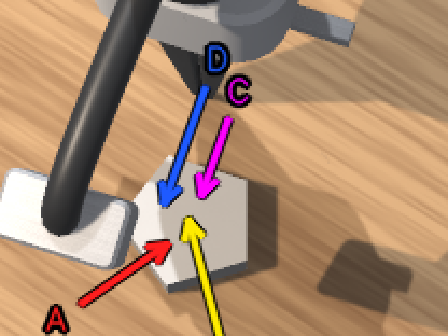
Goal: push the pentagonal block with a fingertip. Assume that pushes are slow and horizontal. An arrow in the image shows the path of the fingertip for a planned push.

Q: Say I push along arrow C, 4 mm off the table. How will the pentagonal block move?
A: It slides along with almost no turn.
